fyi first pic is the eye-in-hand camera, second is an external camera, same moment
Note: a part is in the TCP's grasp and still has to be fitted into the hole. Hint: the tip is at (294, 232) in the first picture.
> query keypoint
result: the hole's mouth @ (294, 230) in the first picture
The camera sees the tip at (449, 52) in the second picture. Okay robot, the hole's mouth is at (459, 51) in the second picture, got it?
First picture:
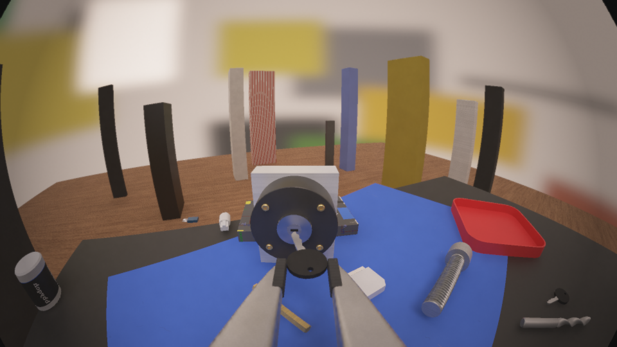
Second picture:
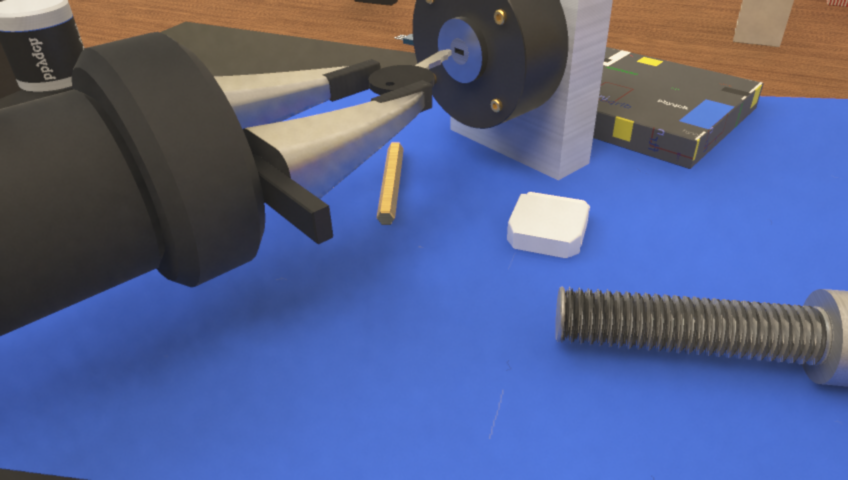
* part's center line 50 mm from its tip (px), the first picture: (312, 275)
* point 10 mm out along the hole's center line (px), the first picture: (293, 236)
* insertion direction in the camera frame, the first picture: [0.00, -0.32, 0.95]
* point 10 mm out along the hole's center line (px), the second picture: (443, 56)
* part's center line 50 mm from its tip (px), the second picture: (384, 91)
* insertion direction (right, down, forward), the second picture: [0.76, -0.40, 0.52]
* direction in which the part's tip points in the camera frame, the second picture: [0.55, -0.51, 0.66]
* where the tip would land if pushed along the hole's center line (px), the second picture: (460, 48)
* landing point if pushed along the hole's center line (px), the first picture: (294, 228)
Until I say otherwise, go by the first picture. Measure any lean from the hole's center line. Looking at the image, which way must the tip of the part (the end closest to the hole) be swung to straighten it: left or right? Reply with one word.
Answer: right
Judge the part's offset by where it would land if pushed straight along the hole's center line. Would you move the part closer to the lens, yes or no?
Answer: No
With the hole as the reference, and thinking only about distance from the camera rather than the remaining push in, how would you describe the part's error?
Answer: Closer to the camera than the target
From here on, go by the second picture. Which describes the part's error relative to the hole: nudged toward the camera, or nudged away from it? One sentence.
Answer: It's nudged toward the camera.
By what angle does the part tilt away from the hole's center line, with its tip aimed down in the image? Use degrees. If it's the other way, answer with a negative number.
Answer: -7
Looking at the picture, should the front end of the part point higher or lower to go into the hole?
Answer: lower
